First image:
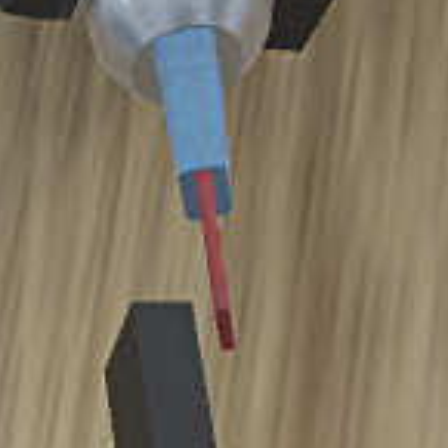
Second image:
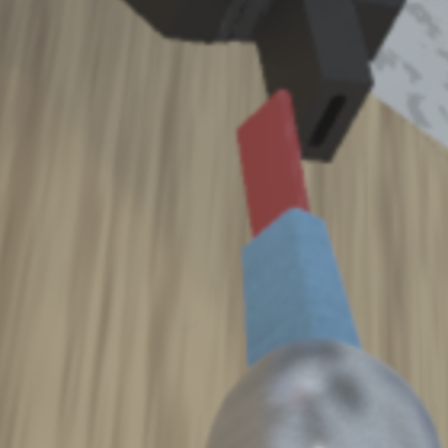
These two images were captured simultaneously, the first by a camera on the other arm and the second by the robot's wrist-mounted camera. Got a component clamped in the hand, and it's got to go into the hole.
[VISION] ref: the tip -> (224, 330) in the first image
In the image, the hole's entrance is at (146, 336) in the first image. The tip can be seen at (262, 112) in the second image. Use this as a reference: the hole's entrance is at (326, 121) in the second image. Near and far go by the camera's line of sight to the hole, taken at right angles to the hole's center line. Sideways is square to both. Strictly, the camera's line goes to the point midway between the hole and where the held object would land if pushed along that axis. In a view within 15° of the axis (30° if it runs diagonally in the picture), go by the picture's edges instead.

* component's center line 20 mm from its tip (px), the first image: (193, 105)
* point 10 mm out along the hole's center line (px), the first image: (129, 218)
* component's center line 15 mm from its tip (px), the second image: (288, 272)
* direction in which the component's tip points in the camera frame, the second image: [0.00, -0.84, 0.55]
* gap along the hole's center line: 0 mm
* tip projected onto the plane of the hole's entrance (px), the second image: (261, 109)
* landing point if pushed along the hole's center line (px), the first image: (225, 333)
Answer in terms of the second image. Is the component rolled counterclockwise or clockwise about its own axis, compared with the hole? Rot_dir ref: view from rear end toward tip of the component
clockwise
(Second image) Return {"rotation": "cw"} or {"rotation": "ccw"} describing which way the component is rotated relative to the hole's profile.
{"rotation": "cw"}
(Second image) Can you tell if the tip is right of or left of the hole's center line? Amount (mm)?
4 mm left
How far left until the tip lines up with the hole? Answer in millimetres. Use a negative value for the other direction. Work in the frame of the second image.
-4
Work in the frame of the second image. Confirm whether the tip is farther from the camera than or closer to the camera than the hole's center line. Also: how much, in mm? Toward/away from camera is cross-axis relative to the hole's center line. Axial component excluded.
3 mm closer
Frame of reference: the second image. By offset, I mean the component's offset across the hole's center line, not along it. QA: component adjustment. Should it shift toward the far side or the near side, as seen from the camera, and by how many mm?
Far side, 3 mm
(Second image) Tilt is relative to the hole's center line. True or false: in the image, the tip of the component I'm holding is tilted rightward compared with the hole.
True
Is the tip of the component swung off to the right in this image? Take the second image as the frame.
Yes.
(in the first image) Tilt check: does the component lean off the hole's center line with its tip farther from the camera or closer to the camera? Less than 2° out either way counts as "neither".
neither
